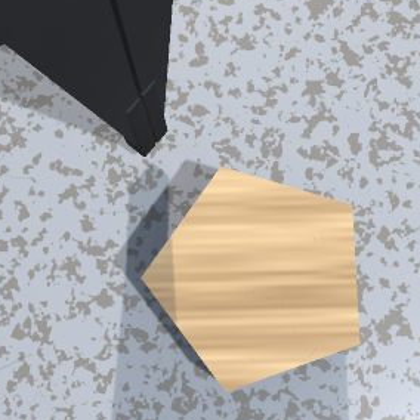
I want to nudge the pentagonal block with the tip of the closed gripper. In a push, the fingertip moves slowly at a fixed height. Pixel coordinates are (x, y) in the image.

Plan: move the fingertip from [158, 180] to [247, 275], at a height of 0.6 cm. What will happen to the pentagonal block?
It slides along with almost no turn.
